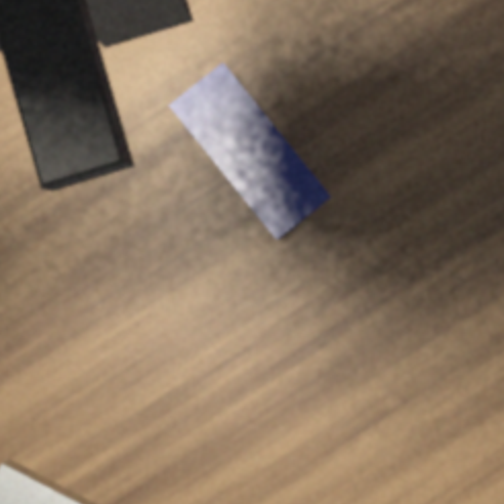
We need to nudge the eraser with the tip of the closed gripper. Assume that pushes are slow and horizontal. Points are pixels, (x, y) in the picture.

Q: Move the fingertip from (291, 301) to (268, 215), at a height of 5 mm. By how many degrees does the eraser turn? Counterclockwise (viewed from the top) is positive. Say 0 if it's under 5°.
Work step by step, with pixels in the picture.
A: In the picture, it goes mostly up.
The center of mass is at (251, 152).
The push's line passes through the center of mass.
Pushing up, through the center of mass, slides it with almost no turn.
Answer: 0
